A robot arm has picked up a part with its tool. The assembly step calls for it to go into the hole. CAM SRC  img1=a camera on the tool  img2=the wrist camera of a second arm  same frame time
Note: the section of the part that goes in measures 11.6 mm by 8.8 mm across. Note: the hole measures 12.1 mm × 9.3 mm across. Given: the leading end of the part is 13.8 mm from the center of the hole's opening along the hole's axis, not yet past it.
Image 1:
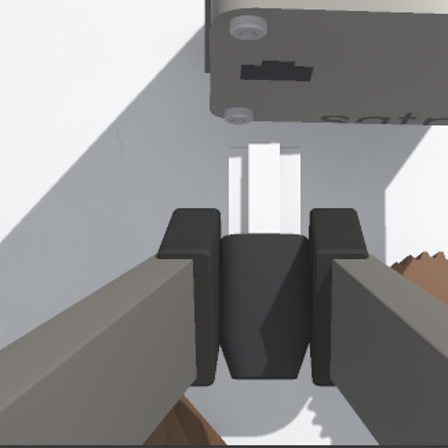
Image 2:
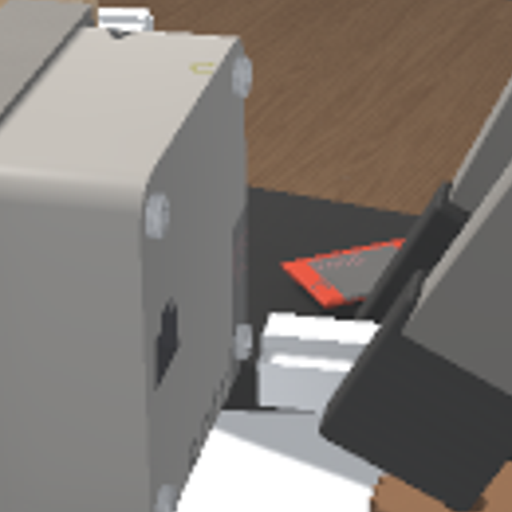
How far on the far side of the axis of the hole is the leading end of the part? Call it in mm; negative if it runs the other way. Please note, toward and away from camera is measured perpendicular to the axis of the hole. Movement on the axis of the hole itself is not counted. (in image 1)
-0.6
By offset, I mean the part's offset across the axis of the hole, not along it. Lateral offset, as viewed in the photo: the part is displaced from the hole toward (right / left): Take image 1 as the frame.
Left
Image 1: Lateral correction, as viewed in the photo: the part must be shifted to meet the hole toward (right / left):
Right
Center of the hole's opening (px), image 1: (276, 73)
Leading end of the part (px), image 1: (265, 151)
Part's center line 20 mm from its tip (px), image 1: (264, 270)
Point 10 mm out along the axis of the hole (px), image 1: (276, 130)
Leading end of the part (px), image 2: (266, 359)
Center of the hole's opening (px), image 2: (166, 345)
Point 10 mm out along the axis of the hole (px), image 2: (240, 352)
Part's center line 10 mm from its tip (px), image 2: (342, 367)
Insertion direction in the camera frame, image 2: [-0.98, -0.13, 0.17]
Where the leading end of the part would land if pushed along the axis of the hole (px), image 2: (163, 349)
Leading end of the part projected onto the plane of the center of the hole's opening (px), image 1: (265, 72)
